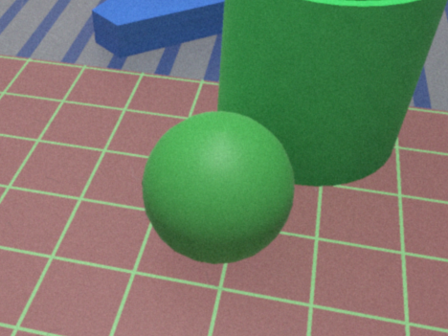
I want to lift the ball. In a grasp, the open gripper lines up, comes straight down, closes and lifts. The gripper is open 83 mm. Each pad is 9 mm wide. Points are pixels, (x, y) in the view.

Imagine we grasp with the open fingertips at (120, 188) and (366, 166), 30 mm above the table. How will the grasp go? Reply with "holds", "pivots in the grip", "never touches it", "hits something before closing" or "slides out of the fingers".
holds
